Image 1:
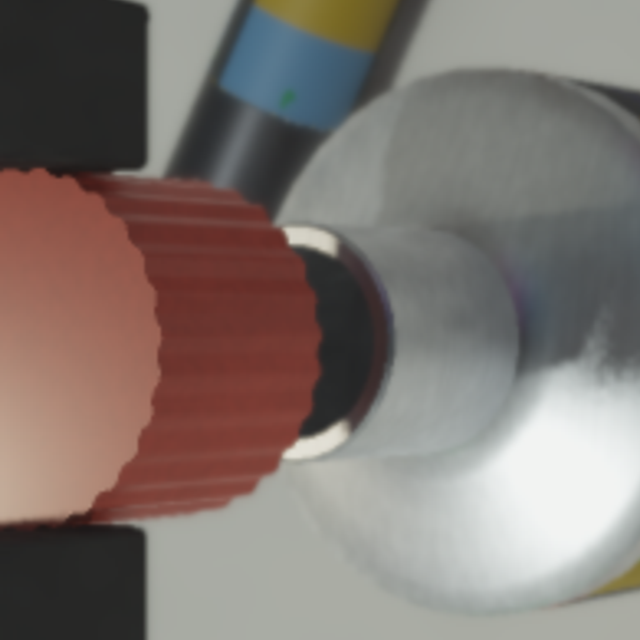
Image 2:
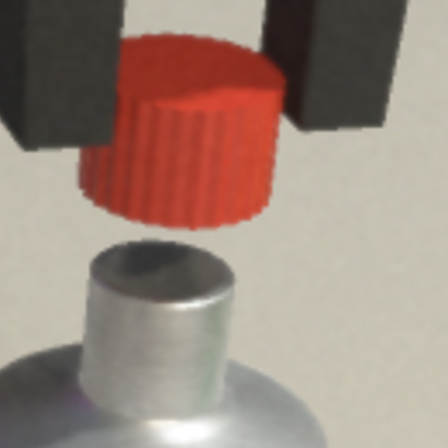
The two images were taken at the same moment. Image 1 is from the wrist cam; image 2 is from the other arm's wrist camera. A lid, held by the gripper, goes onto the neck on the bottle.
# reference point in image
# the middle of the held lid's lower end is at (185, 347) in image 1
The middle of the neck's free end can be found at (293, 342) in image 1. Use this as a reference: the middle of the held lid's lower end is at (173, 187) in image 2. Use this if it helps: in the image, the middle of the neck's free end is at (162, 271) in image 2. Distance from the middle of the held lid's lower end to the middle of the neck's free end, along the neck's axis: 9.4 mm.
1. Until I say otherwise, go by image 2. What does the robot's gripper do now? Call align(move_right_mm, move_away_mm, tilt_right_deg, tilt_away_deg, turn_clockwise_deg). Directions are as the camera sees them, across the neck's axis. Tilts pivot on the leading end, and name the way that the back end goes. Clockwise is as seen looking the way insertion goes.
align(-0.2, -0.1, 0, 0, 0)

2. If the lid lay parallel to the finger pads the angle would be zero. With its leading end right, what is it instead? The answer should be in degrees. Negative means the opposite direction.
0
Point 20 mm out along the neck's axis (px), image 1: (47, 344)
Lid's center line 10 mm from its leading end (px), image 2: (183, 94)
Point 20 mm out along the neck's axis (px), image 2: (181, 89)
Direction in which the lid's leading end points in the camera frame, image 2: [-0.05, 0.88, 0.47]
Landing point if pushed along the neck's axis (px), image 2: (164, 271)
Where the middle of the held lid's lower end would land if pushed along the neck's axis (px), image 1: (293, 346)

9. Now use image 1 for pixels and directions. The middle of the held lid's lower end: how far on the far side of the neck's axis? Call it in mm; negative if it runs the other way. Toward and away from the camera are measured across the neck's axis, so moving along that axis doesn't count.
0.0

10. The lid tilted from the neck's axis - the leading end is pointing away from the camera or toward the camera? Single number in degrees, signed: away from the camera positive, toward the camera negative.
0
